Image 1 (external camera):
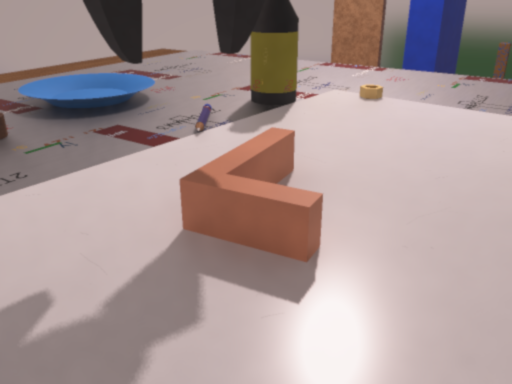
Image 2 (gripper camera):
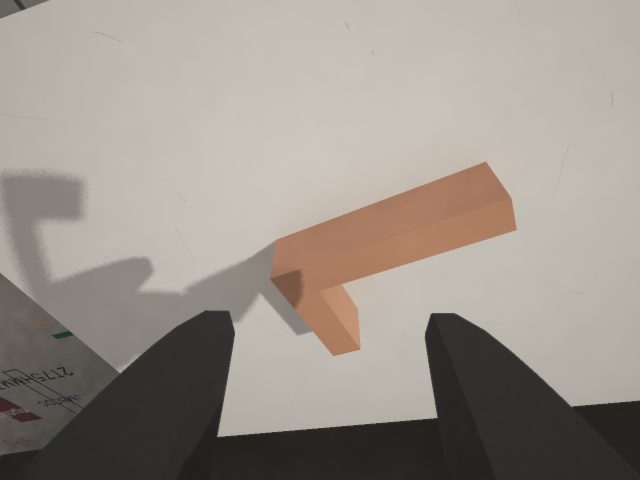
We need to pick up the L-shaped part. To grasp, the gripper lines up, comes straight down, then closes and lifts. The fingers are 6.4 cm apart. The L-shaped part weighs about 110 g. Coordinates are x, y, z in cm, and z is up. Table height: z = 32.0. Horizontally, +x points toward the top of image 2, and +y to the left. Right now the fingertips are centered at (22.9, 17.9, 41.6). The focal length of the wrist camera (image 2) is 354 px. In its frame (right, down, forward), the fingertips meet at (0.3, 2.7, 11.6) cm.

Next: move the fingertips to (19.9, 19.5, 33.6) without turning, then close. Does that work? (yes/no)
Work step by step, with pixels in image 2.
Open fingertips: (242, 236) and (357, 236)
Their height above the table: 1.6 cm
Way in: a finger hits the L-shaped part at (359, 250).
Answer: no

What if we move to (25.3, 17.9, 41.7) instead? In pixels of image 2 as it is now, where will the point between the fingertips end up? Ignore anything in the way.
(330, 272)

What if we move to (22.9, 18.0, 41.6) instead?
(327, 322)
